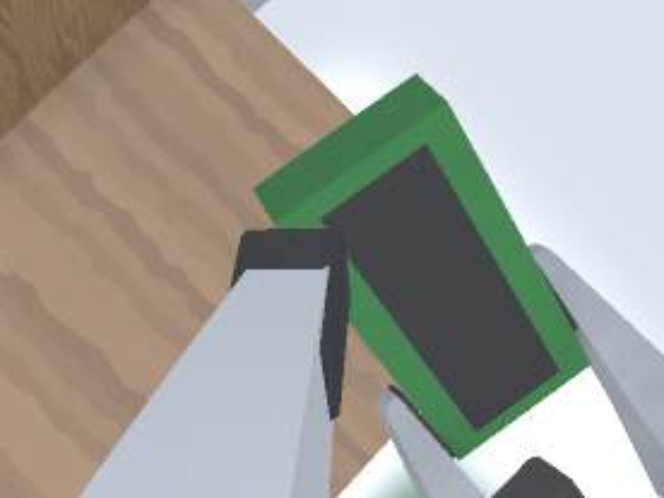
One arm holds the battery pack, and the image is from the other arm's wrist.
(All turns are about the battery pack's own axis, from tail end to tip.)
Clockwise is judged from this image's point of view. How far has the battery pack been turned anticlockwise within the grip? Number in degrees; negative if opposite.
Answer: -13

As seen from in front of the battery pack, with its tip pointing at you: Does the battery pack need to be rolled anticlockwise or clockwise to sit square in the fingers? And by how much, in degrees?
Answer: anticlockwise, 13 degrees

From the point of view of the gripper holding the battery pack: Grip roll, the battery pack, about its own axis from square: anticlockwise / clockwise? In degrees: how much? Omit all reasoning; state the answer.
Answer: anticlockwise, 13 degrees
